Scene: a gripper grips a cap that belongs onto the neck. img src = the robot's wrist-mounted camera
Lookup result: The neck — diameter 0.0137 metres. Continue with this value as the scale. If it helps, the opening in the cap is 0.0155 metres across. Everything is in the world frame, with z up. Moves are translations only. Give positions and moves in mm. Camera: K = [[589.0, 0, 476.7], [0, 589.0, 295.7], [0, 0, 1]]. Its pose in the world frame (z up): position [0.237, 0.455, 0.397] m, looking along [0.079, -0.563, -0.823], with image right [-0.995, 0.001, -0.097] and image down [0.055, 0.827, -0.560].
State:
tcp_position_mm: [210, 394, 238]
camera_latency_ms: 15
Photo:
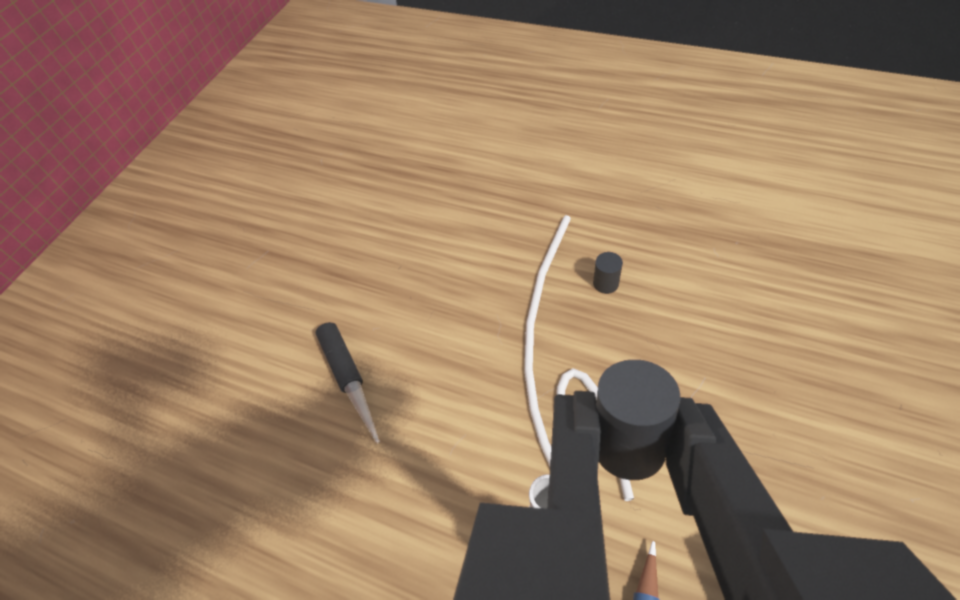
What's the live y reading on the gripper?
394 mm
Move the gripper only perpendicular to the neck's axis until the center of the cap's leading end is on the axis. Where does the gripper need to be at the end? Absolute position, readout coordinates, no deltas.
[232, 394, 238]
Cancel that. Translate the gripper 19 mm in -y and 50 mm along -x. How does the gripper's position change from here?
[-50, -19, 0]
